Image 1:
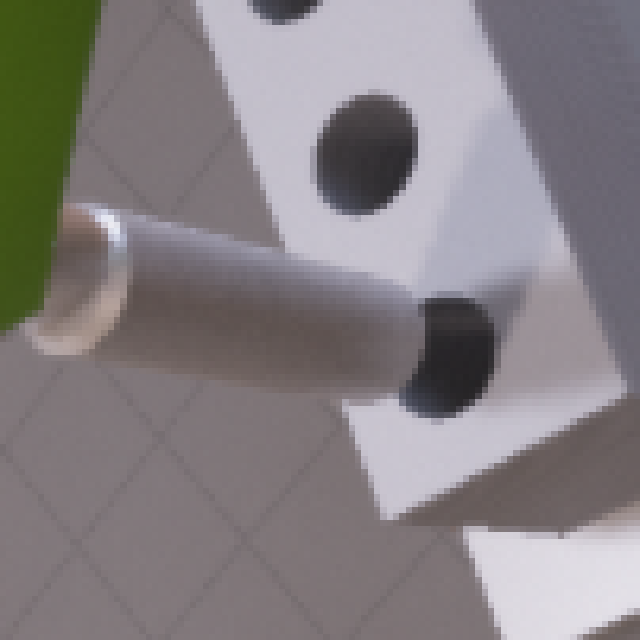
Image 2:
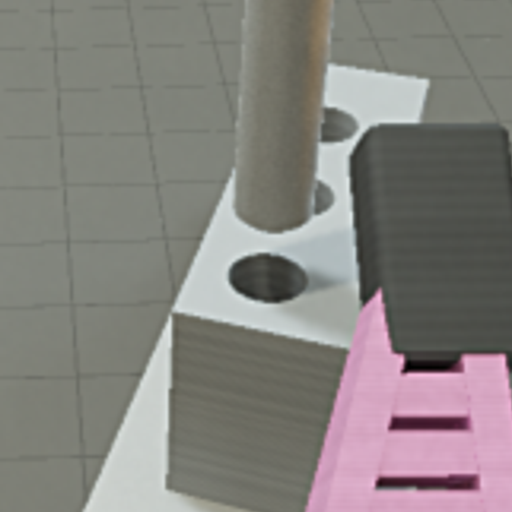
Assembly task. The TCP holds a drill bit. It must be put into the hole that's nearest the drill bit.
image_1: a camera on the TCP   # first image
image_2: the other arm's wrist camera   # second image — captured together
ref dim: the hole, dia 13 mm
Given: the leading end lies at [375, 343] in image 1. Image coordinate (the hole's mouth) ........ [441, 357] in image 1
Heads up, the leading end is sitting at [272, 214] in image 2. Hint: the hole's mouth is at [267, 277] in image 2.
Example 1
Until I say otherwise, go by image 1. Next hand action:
It's lined up and straight, so slide it straight in.
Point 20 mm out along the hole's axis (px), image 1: [335, 335]
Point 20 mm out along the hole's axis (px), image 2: [275, 177]
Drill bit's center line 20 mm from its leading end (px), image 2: [280, 107]
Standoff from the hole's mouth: 12.7 mm
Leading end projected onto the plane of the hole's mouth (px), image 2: [267, 277]
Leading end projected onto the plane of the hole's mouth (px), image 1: [440, 356]
